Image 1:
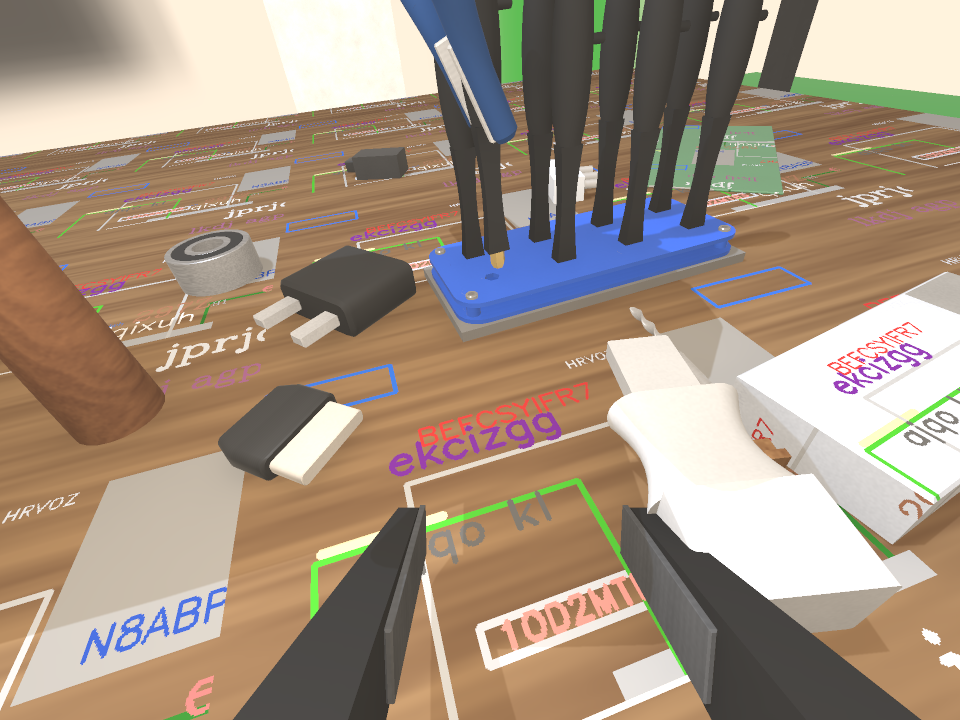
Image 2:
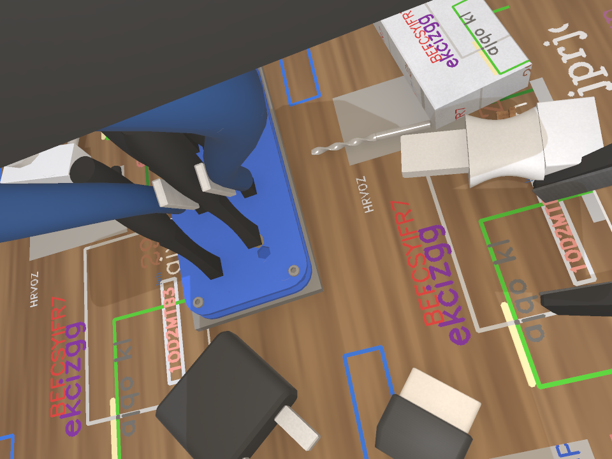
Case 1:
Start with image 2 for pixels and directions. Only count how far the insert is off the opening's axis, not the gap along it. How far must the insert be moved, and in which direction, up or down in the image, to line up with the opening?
2.6 mm down

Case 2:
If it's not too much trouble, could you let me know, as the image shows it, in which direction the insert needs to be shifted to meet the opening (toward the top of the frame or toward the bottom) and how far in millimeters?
Toward the bottom of the frame, 2.6 mm

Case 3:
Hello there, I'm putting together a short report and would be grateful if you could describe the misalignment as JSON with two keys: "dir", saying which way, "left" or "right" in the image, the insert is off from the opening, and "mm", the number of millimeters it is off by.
{"dir": "left", "mm": 0.9}

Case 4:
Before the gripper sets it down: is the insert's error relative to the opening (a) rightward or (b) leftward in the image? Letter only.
b
